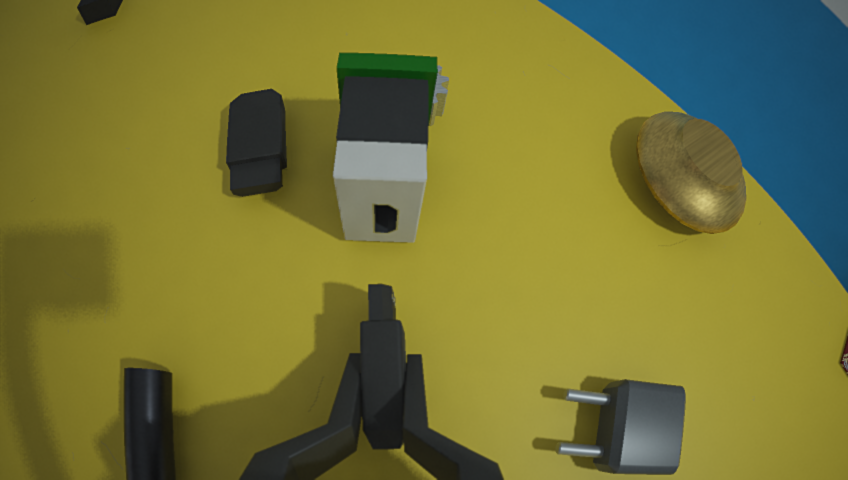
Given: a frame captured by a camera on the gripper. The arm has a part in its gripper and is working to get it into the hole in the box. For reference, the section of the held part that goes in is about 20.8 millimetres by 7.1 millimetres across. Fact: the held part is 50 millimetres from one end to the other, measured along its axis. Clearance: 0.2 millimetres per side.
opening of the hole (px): (385, 219)
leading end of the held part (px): (382, 292)
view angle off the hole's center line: 64°
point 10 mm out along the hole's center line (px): (384, 247)
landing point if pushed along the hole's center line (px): (385, 228)
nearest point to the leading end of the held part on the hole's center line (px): (383, 286)

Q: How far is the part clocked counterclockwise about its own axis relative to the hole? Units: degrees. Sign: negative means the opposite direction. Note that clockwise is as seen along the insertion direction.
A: 6

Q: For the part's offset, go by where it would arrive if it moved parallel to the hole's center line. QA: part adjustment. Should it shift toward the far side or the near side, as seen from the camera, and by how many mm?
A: Near side, 7 mm

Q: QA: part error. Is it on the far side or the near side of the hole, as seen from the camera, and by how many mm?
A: Far side, 7 mm

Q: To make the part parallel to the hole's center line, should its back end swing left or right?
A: left

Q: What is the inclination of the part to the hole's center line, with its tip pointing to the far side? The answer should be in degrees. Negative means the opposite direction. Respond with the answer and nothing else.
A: -1
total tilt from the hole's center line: 3°
